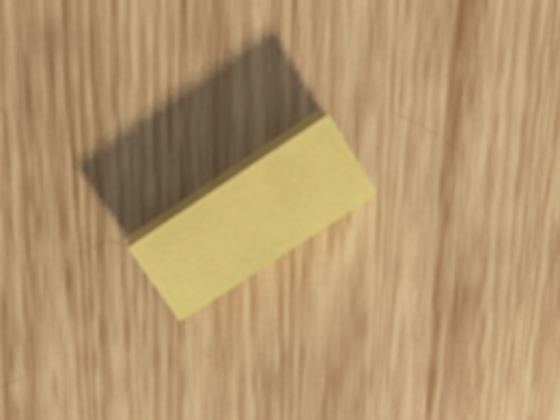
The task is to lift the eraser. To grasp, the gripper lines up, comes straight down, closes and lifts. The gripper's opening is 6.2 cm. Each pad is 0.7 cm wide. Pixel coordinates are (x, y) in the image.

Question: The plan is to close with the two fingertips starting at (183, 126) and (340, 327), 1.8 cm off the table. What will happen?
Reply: The fingers miss it, and close on air.
